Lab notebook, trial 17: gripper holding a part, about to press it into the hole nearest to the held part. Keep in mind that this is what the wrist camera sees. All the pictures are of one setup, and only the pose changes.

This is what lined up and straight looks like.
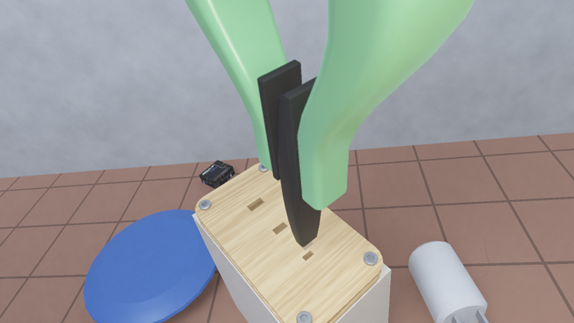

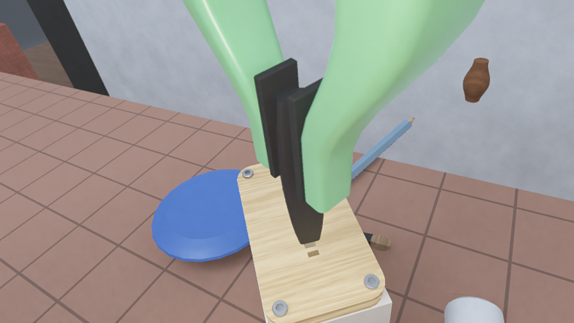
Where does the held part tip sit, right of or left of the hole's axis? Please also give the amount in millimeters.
left, 1.0 mm
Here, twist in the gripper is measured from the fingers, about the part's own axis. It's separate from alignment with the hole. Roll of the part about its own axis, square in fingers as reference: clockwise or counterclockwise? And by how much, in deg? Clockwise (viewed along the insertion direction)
clockwise, 28°
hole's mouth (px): [313, 253]
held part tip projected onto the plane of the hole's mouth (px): [310, 253]
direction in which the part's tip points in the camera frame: [0.11, 0.70, 0.70]
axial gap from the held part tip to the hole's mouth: 6.0 mm
